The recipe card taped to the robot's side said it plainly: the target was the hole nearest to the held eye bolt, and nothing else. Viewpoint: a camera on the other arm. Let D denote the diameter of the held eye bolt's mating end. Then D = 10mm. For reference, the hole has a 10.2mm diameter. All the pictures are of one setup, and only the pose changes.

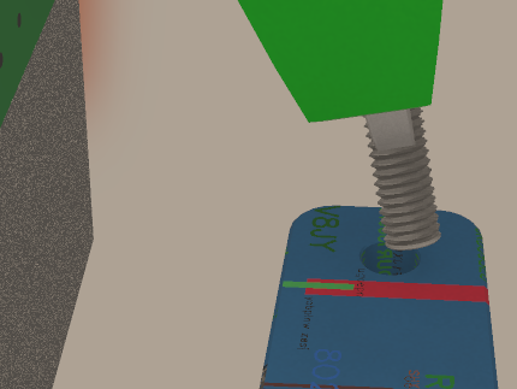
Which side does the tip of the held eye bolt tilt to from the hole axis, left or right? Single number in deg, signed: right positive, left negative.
12
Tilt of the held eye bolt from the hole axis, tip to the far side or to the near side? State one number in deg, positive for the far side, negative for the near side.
-18

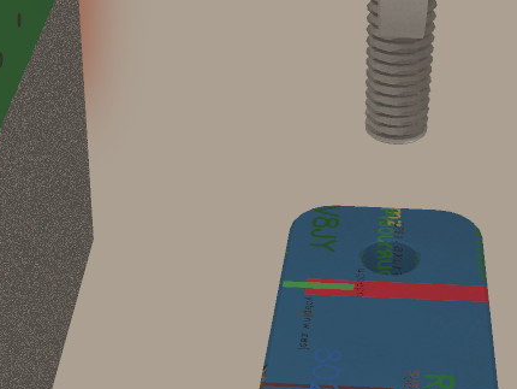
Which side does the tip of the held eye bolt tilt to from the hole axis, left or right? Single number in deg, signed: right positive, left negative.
0
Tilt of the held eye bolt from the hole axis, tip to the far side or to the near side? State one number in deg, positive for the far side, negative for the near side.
0

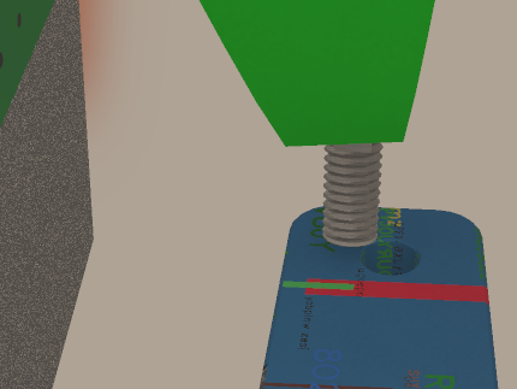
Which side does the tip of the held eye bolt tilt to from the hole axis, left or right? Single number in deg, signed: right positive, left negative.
-1
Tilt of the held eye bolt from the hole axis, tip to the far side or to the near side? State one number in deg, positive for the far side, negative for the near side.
-13

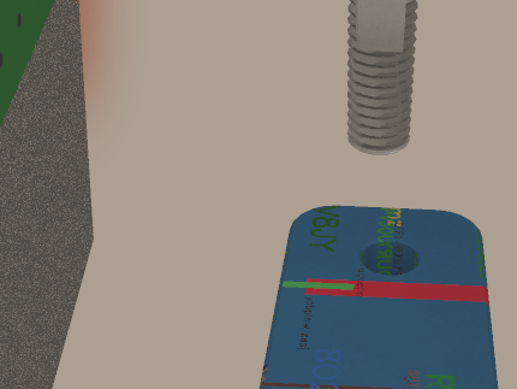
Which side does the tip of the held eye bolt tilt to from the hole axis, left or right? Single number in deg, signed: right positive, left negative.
0
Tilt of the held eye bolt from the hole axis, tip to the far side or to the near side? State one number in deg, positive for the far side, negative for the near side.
1

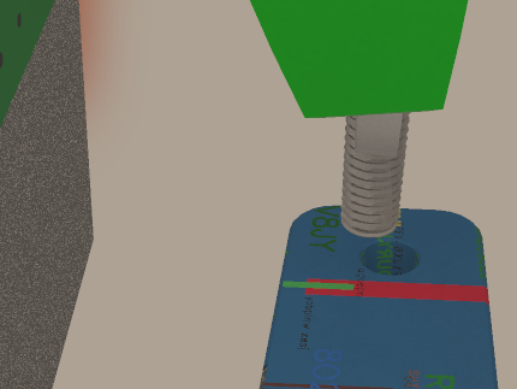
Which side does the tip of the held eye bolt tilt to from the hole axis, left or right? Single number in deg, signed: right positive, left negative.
-3
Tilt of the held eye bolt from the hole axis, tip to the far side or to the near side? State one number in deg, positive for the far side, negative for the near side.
1
